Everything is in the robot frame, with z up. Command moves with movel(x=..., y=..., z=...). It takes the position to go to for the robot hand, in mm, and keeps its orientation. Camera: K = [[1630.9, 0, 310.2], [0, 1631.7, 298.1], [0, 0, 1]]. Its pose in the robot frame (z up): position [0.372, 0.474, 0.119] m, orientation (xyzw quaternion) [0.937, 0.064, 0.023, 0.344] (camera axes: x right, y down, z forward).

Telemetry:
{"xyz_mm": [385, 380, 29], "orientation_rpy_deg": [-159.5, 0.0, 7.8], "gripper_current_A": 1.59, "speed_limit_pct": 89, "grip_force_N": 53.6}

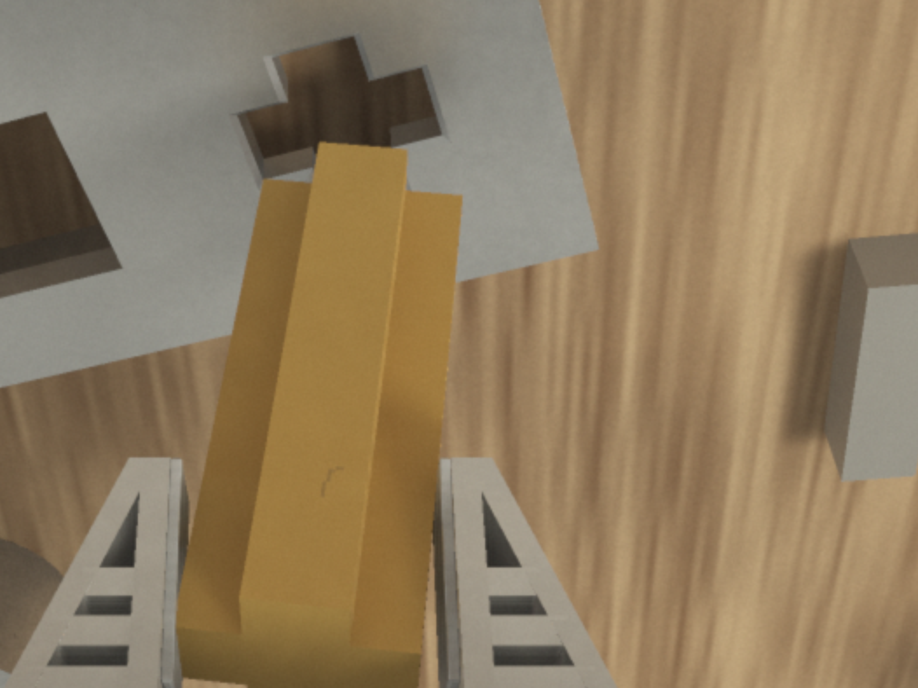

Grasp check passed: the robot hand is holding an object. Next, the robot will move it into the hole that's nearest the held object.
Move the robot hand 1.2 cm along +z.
movel(x=385, y=380, z=41)
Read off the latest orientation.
[-159.5, 0.0, 7.8]
